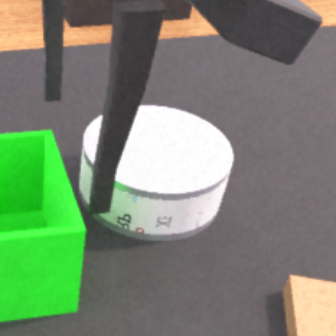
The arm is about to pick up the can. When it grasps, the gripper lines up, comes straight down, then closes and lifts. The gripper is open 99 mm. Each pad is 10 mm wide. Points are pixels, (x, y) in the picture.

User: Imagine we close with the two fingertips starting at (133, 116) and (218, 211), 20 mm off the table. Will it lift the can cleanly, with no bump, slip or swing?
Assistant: Yes
